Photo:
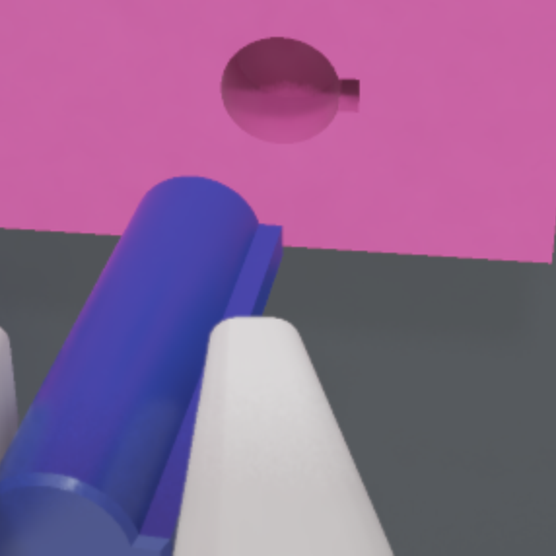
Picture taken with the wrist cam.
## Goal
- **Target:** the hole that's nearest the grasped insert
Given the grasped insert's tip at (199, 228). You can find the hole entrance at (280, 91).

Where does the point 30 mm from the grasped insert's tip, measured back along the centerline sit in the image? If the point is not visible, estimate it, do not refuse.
(67, 521)
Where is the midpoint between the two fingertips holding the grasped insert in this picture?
(113, 380)
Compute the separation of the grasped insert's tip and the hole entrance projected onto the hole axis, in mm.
19 mm
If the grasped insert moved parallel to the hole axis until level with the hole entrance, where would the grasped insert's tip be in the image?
(234, 105)
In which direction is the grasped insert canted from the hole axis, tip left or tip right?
Right
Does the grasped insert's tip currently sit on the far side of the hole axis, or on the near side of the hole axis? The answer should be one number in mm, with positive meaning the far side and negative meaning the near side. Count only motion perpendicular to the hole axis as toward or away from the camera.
3
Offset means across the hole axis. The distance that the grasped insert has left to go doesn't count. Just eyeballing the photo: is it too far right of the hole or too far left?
It's too far left.
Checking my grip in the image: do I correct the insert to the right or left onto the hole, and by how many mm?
Right, 4 mm
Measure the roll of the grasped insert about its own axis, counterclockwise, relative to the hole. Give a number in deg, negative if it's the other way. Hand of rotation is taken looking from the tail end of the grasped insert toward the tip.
1.7
